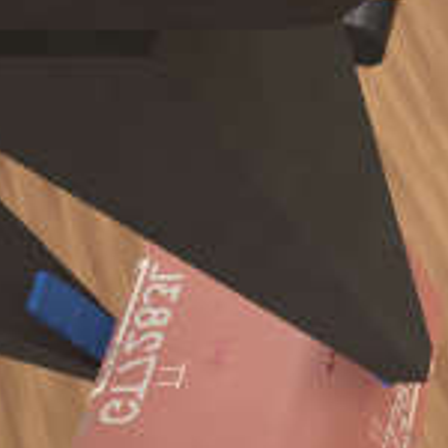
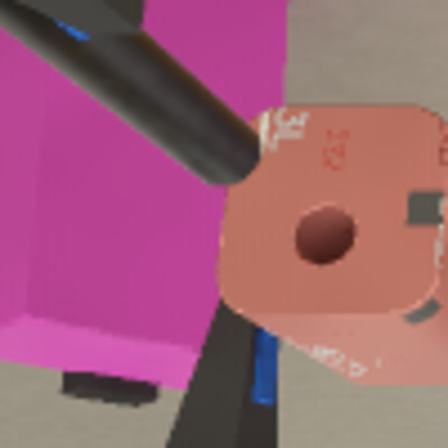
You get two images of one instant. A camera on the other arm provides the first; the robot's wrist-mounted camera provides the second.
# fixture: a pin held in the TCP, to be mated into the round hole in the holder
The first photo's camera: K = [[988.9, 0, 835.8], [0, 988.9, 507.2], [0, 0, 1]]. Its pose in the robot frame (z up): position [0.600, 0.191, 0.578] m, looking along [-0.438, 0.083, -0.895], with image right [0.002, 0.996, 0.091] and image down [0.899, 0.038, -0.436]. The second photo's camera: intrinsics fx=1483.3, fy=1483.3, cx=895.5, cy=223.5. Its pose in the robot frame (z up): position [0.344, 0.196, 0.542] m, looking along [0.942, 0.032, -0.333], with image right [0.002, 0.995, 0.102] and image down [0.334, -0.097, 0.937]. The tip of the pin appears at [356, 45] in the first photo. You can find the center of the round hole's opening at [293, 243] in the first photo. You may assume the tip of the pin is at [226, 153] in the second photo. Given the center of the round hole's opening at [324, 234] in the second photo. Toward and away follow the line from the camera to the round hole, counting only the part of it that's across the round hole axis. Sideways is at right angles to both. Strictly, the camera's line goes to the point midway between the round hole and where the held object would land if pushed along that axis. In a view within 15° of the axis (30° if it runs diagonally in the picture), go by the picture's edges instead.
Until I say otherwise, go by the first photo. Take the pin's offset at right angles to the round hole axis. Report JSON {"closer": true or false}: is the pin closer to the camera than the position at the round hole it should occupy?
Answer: {"closer": true}
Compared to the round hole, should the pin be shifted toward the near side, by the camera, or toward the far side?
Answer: Toward the far side, 2.6 mm.
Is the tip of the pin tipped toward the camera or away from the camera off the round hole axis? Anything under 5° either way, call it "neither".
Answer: neither
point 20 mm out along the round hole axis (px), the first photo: [327, 123]
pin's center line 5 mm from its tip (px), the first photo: [363, 20]
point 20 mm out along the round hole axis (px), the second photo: [257, 179]
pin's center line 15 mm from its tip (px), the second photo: [156, 95]
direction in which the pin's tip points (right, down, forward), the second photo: [0.00, 0.31, 0.95]
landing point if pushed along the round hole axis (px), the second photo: [340, 247]
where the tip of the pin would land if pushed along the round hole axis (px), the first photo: [303, 233]
